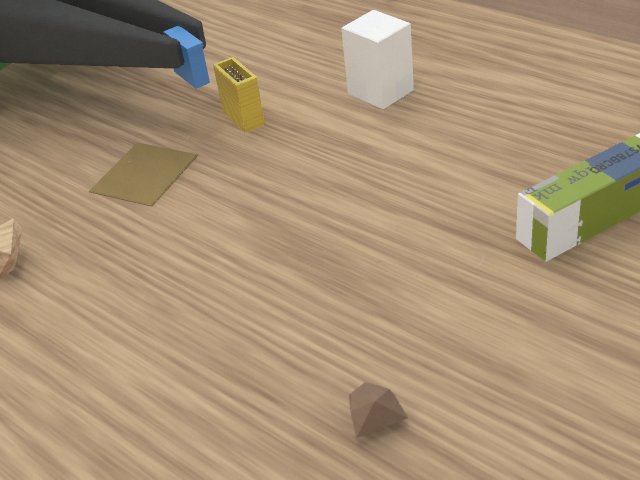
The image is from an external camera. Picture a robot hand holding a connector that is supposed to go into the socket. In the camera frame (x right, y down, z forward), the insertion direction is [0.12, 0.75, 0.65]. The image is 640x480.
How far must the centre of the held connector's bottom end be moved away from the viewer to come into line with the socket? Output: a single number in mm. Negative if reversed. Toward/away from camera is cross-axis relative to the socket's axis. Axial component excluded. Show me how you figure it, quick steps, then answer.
Bottom at (191, 77), socket at (234, 70)
Gap along the axis ≈ 5.3 mm
Pushed straight in, it lands at (193, 86)
Its miss has a component of 8.0 px toward the viewer
Scale that way ≈ 0.95 px/mm
Offset = 8.0 / 0.95 = 8.4 mm
So: 8.4
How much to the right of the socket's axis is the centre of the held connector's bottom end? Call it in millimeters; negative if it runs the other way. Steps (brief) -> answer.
Bottom at (191, 77), socket at (234, 70)
Gap along the axis ≈ 5.3 mm
Pushed straight in, it lands at (193, 86)
Its miss has a component of 43.0 px to the left
Scale that way ≈ 1.89 px/mm
Offset = 43.0 / 1.89 = 22.8 mm
So: -22.8
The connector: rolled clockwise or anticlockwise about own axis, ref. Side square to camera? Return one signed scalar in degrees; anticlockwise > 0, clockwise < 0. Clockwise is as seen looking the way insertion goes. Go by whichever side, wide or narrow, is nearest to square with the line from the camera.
22
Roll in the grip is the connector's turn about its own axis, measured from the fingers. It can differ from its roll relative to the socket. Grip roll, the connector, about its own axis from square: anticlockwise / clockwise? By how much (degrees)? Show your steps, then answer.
Across its bottom, its midline runs from (184, 80) to (198, 74)
Square in the fingers, that would run from (186, 81) to (196, 73)
So it's rolled about 22° clockwise
So: 22° clockwise
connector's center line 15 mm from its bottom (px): (186, 52)
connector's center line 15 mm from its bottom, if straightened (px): (186, 52)
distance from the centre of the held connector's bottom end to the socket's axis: 24.2 mm
